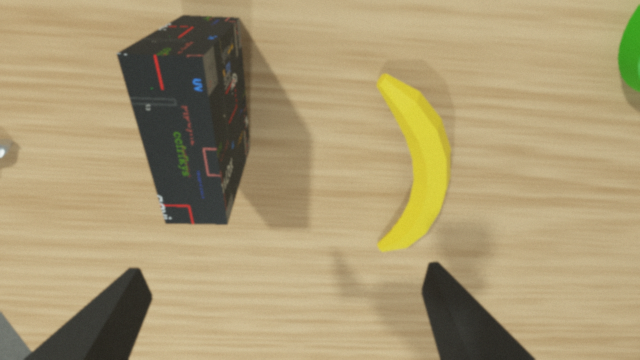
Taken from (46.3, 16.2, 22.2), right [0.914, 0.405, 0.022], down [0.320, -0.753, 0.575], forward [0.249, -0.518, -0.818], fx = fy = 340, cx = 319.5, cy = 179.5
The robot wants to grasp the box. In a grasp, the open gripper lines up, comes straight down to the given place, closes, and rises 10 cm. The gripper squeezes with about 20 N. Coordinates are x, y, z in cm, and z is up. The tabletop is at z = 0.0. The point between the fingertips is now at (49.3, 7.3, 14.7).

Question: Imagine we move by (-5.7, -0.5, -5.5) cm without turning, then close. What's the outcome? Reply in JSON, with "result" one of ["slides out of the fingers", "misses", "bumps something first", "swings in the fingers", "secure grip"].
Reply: {"result": "misses"}

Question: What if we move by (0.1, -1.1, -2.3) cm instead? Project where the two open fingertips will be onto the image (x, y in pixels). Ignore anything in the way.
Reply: (167, 253) and (396, 249)

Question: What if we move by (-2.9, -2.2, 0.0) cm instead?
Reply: (51, 300) and (320, 294)

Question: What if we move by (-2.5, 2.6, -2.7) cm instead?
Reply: (111, 153) and (384, 149)

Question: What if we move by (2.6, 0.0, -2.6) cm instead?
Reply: (236, 246) and (460, 242)

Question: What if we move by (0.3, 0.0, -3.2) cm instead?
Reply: (184, 221) and (410, 217)

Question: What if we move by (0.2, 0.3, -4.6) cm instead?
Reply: (192, 194) and (402, 190)

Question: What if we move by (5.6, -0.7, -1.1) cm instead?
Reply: (295, 303) and (520, 298)
